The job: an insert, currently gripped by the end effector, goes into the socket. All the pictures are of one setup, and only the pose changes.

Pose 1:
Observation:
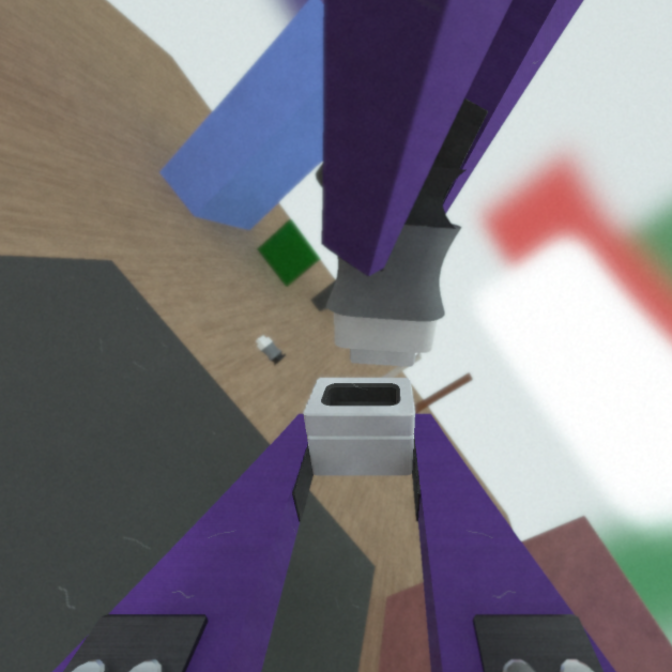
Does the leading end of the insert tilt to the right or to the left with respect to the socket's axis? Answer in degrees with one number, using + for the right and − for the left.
-4
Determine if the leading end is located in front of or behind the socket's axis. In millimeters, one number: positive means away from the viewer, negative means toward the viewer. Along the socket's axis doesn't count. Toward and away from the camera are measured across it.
+2.9
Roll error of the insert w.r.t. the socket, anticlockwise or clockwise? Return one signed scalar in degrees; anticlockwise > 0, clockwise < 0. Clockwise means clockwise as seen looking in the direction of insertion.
0
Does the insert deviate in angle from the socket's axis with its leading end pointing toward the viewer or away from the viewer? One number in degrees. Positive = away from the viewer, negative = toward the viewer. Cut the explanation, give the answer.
+5
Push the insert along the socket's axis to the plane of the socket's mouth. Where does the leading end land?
(382,387)
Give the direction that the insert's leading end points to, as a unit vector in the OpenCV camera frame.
[-0.08, 0.86, 0.50]

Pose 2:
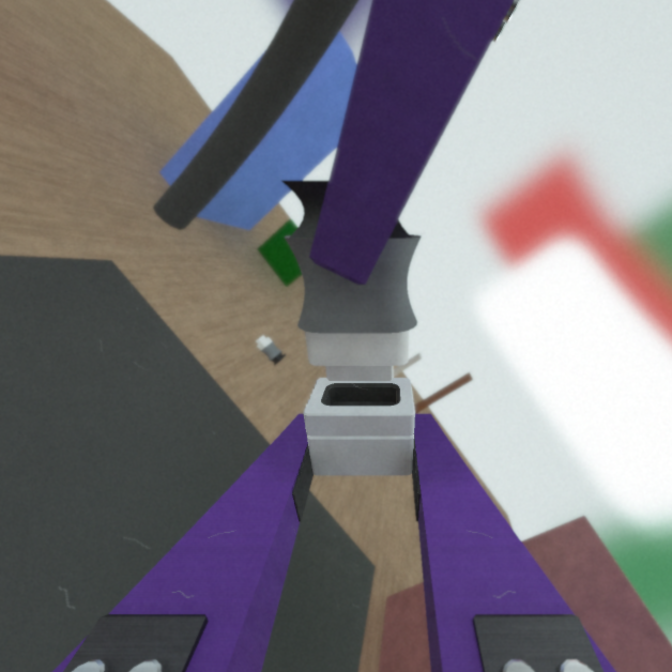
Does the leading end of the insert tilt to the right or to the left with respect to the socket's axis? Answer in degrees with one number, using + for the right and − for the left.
0
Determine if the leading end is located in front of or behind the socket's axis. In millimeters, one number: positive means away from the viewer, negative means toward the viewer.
0.0
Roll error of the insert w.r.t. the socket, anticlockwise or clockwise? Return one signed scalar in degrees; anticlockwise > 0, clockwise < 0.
0
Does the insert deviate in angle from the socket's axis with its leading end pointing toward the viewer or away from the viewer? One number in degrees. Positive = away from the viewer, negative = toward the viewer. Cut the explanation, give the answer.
0
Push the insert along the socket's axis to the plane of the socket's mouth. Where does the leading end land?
(361,393)
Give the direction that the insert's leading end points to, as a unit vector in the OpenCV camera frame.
[0.00, 0.90, 0.44]

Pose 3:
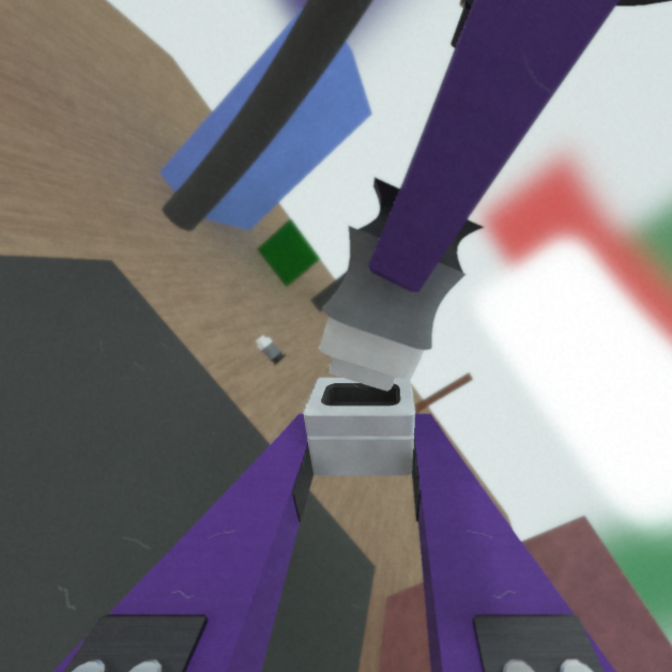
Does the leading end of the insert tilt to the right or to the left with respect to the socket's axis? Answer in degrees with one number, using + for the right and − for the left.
-21
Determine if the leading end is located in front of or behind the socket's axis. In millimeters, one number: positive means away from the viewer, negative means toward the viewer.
+0.2
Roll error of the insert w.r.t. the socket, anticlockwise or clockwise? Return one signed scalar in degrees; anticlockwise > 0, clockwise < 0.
+3
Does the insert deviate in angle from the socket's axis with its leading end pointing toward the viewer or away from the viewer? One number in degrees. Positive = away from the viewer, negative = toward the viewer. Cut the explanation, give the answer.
-2
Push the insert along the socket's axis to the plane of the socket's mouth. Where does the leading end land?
(360,393)
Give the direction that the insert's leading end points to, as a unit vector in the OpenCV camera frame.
[-0.36, 0.87, 0.34]

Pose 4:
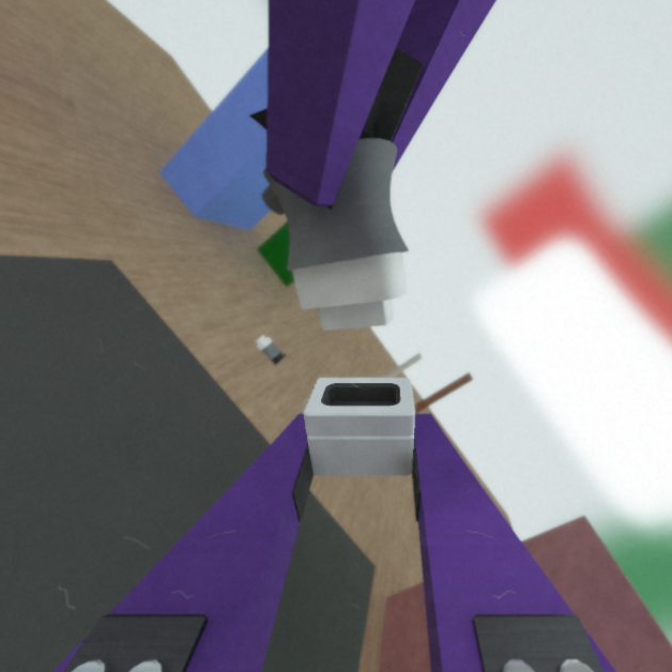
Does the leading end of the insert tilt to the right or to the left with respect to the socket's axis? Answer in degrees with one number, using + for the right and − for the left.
+8
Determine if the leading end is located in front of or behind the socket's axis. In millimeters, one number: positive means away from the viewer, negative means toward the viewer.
-0.3
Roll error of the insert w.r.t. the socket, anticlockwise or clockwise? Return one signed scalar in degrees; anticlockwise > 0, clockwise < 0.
-17
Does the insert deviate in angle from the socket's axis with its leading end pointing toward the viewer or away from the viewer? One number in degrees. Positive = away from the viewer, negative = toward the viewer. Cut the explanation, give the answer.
-9
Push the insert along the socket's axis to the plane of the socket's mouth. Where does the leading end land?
(362,394)
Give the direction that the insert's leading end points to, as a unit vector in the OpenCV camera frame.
[0.15, 0.94, 0.30]

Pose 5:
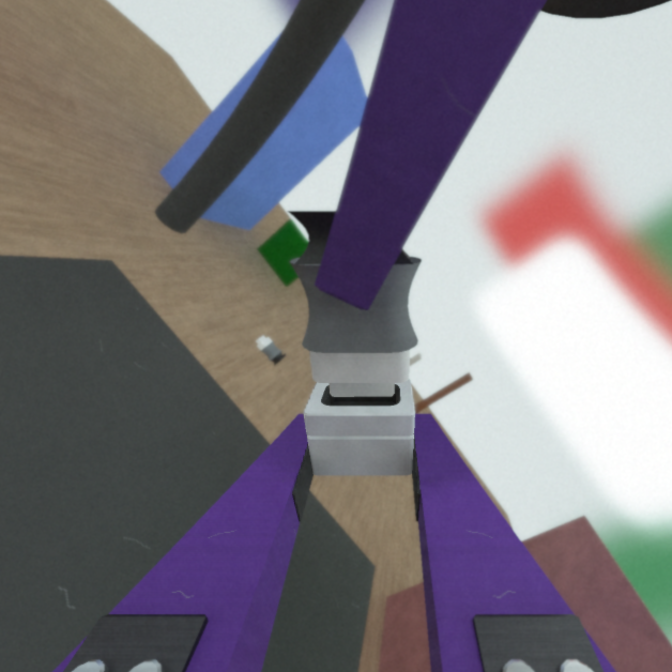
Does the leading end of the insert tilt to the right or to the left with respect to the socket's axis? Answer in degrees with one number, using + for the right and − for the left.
0
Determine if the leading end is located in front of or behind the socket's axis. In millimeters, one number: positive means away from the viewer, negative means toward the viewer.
+0.1
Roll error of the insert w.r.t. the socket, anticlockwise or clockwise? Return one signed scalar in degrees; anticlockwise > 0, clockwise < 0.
0
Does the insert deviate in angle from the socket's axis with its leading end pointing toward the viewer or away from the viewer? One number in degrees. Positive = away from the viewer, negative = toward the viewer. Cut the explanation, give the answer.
0
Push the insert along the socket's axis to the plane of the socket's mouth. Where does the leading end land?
(363,393)
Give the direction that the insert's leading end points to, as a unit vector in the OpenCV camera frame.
[0.00, 0.90, 0.44]

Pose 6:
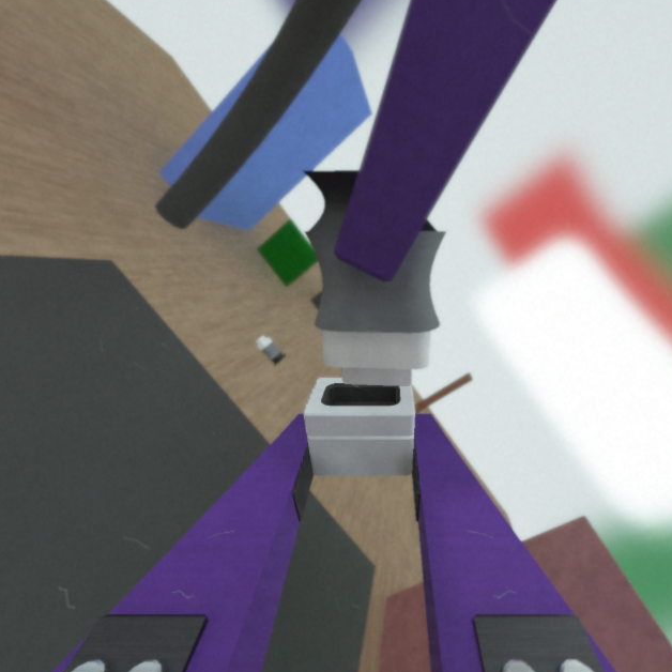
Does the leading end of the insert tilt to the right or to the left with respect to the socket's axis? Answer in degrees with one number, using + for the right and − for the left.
0
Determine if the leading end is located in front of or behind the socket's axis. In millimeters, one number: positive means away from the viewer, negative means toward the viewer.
-4.7
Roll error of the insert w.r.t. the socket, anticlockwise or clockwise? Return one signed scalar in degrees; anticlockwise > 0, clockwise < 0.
-4
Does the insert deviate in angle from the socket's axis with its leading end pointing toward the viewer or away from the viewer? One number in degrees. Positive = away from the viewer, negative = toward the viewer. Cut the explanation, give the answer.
-3
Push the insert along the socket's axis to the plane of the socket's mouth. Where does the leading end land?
(378,402)
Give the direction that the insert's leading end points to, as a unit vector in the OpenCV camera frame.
[0.00, 0.92, 0.39]

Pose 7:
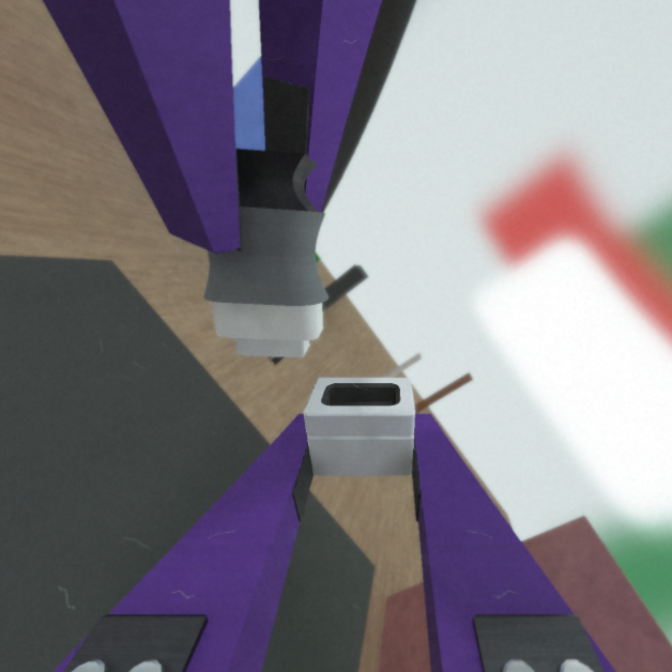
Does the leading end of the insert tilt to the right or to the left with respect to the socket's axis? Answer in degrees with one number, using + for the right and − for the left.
-4
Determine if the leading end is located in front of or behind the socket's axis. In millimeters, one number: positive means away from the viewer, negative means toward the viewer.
+9.9
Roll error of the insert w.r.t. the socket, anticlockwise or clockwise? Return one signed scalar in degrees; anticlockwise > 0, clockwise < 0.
+2
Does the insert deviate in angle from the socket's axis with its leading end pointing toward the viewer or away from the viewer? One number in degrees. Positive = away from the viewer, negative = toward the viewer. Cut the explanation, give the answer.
0
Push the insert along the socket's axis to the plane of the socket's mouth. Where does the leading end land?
(282,387)
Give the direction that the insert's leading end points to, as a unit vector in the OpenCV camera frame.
[-0.06, 0.91, 0.42]

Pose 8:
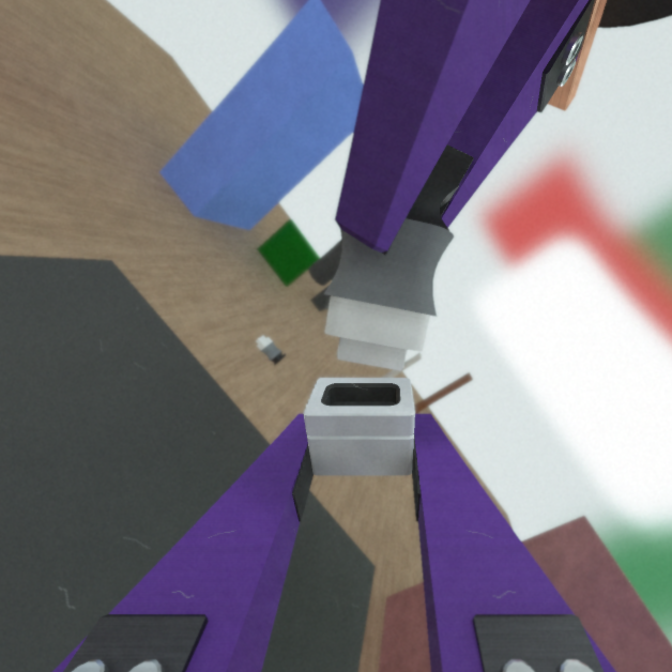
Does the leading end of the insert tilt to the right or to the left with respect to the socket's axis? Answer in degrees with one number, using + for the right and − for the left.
-12
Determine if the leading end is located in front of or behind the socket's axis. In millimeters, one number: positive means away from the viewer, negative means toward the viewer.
-0.4
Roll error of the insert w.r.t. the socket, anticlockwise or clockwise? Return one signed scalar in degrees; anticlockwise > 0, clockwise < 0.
+1
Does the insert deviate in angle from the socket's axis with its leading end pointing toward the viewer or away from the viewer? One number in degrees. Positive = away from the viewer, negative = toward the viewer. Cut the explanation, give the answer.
-16
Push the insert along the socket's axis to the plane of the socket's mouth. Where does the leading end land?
(371,393)
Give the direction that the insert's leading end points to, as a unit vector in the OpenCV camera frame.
[-0.19, 0.97, 0.14]
